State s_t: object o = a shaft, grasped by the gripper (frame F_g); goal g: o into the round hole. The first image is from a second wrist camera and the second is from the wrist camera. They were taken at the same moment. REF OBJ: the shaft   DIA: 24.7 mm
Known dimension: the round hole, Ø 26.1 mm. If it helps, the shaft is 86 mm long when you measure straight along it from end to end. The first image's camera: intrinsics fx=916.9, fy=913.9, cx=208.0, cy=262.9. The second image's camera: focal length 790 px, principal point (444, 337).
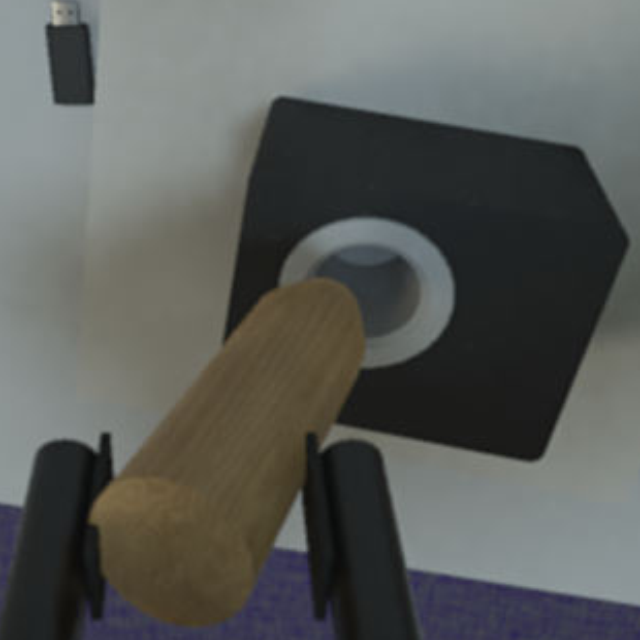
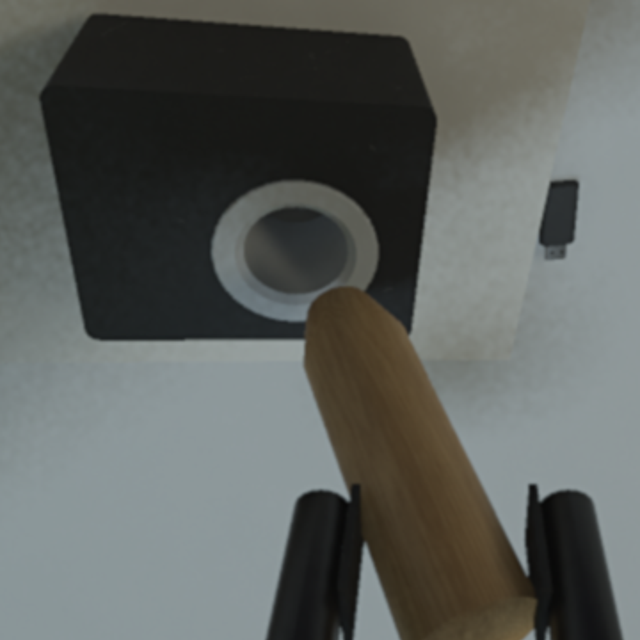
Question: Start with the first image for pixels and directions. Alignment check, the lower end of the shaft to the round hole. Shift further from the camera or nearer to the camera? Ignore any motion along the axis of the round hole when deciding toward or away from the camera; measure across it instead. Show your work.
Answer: The first image: tip at (324, 311), round hole at (365, 297)
The second image: tip at (338, 311), round hole at (296, 256)
Let g be the gap along the axis, d the offset away from the first image's camera, and s the offset to the right in the first image
s ≈ -9.0 mm
In the first image it looks 3.3 mm out along the axis: 0.51 g + 0.86 d + 0.03 s = 3.3
In the second image it looks 13.1 mm out along the axis: 0.54 g - 0.84 d + 0.1 s = 13.1
Solving: g = 16.8 mm, d = -5.8 mm
Answer: Further
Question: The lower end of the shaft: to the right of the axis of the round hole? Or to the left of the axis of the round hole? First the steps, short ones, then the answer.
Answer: Tip at (324, 311), round hole at (365, 297)
Gap along the axis ≈ 16.9 mm
Pushed straight in, it lands at (327, 273)
Its miss has a component of 38.6 px to the left
Scale that way ≈ 4.29 px/mm
Offset = 38.6 / 4.29 = 9.0 mm
Answer: Left
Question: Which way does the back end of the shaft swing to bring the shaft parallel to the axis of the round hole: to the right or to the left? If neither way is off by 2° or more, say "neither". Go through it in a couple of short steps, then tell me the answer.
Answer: Tip at (324, 311)
50 mm back along its center line: (250, 425)
If it were straight, that would be at (310, 463)
The difference has a component of 61.1 px to the left
At about 5.84 px/mm, that's 61.1 / 5.84 = 10.5 mm
Its back end leans asin(10.5 / 50) = 12° that way, so its tip points to the right
Answer: Right
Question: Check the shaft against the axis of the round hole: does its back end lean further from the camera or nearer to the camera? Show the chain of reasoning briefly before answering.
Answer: Tip at (324, 311)
50 mm back along its center line: (250, 425)
If it were straight, that would be at (310, 463)
The difference has a component of 27.5 px nearer to the camera
At about 4.53 px/mm, that's 27.5 / 4.53 = 6.1 mm
Its back end leans asin(6.1 / 50) = 7° that way, so its tip points further from the camera
Answer: Nearer
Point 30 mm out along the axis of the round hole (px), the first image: (363, 370)
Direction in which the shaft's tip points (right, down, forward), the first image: [0.36, -0.35, 0.86]
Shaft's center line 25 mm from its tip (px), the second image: (370, 385)
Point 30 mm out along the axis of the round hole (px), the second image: (298, 329)
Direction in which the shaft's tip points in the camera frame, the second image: [-0.36, -0.67, 0.65]
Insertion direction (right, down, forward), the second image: [-0.16, -0.62, 0.77]
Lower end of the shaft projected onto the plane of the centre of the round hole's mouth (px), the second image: (335, 272)
